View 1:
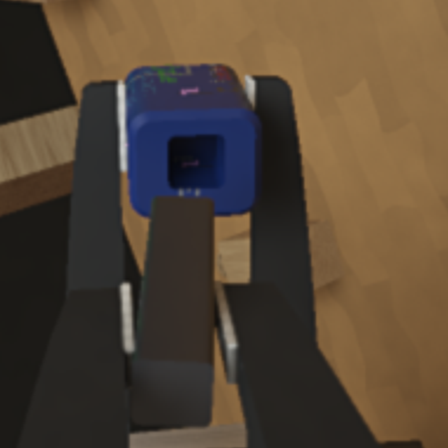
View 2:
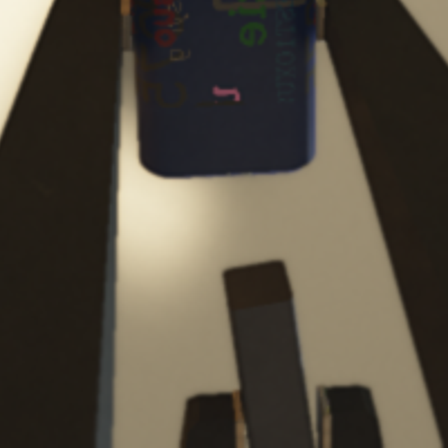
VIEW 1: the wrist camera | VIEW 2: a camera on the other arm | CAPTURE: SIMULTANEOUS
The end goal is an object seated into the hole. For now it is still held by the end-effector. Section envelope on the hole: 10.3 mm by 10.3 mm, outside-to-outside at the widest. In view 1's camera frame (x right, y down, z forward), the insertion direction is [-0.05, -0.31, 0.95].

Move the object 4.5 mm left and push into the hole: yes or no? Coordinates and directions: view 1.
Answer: No. That move goes the wrong way. Tilt the object's back end 7° right and 5° toward the camera, pivoting on its tip. Move the object 4.5 mm right. Then slide it straight in.

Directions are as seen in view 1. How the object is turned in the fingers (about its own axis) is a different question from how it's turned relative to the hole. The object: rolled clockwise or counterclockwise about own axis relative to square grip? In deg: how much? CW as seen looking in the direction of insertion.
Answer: Clockwise, 2°

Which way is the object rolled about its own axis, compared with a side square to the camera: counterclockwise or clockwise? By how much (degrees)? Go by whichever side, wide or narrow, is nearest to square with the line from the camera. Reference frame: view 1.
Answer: Counterclockwise, 1°
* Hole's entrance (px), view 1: (196, 162)
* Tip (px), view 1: (182, 223)
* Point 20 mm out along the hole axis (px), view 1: (208, 206)
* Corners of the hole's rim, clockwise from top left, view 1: (167, 135), (225, 133), (225, 188), (168, 190)
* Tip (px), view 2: (256, 283)
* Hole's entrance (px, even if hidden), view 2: (222, 132)
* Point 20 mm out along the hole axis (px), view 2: (225, 253)
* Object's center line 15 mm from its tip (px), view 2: (270, 376)
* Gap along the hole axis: 24.8 mm
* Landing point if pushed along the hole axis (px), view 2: (254, 134)
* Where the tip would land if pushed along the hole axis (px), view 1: (171, 167)

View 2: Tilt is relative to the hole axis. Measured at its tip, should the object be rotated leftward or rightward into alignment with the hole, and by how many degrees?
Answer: Rightward, 7°

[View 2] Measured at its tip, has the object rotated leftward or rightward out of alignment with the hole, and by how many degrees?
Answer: Leftward, 7°
